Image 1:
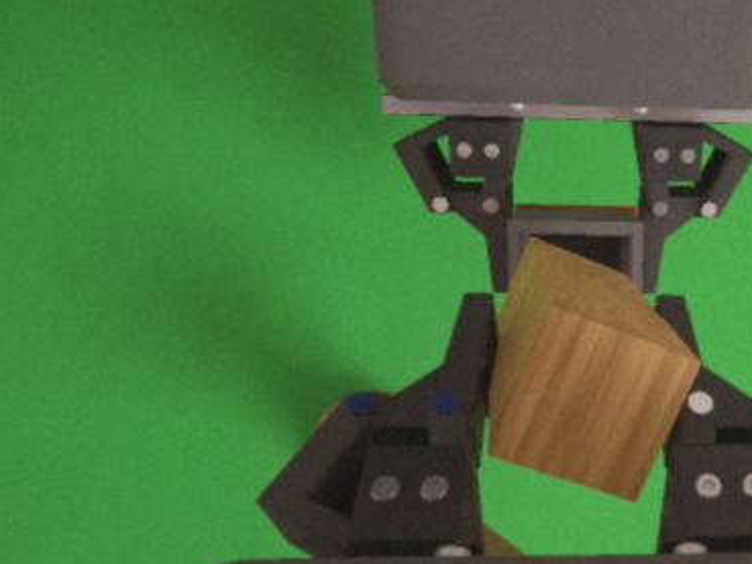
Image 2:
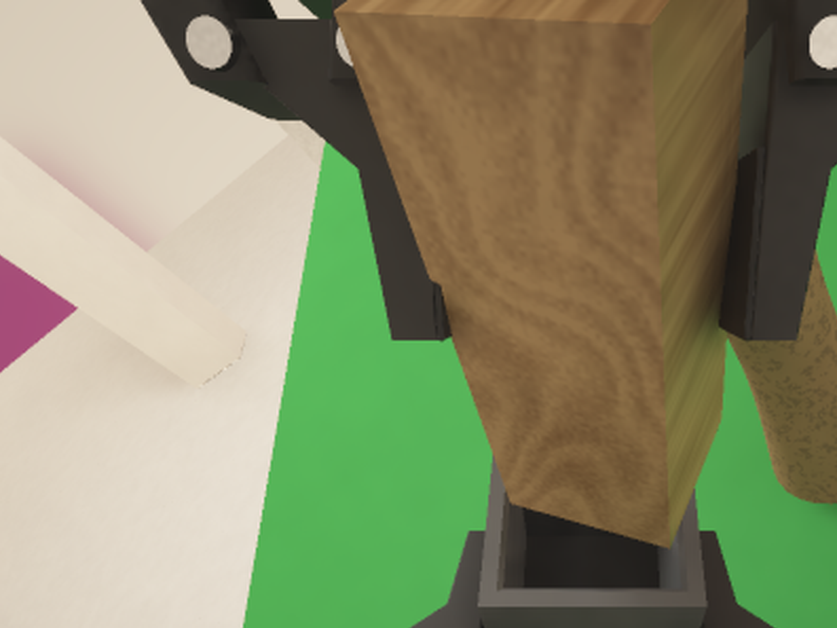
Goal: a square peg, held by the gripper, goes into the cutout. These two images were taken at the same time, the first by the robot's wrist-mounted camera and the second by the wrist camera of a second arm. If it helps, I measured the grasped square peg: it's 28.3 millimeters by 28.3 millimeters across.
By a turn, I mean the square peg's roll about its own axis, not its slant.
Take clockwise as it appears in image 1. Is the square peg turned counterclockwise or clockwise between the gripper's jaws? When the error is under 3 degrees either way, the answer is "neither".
clockwise
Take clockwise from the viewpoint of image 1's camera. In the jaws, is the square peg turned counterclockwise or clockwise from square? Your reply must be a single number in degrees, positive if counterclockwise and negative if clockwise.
-22
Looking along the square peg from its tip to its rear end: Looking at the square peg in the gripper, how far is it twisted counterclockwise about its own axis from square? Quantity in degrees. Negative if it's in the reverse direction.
22
